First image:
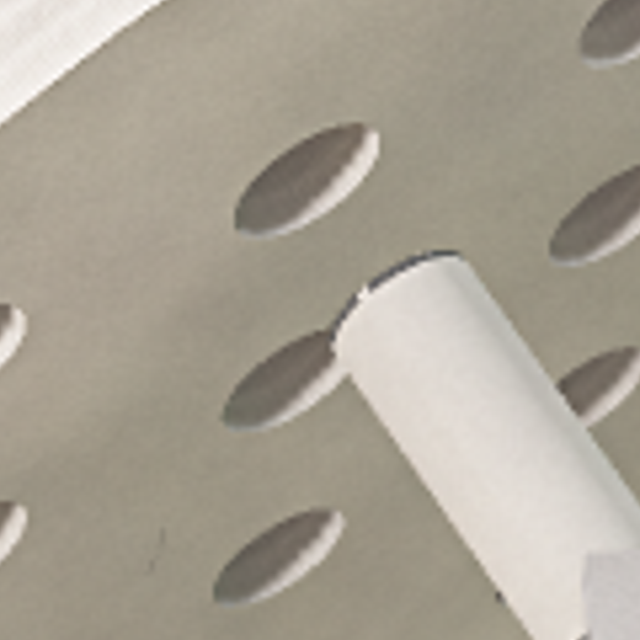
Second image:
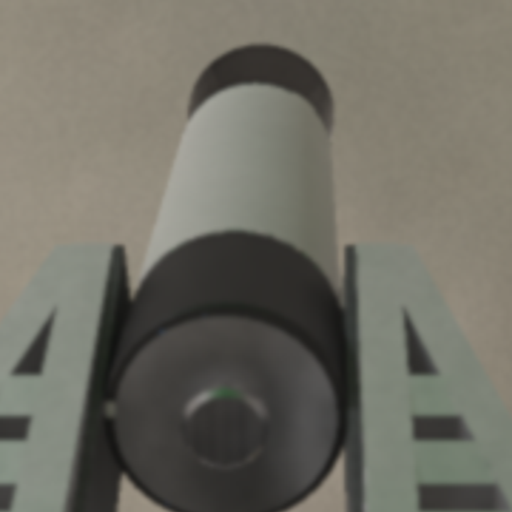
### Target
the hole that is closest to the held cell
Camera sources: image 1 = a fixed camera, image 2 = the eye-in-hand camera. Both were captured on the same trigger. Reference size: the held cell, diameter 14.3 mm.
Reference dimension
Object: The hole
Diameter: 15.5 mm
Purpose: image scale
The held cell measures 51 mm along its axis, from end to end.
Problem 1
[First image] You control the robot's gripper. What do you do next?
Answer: It's lined up and straight, so push it straight in.
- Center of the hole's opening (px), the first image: (306, 181)
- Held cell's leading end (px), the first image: (394, 299)
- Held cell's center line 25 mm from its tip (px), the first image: (546, 515)
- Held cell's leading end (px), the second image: (256, 154)
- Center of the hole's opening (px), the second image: (261, 115)
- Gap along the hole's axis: 14.4 mm
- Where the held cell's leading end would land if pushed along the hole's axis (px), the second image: (261, 111)
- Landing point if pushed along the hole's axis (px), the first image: (310, 179)
